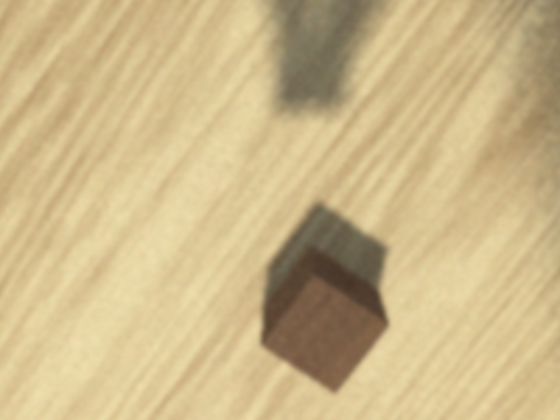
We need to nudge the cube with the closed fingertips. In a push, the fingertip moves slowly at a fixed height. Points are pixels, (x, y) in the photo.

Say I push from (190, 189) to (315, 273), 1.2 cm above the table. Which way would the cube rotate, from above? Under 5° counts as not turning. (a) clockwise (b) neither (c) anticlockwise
a
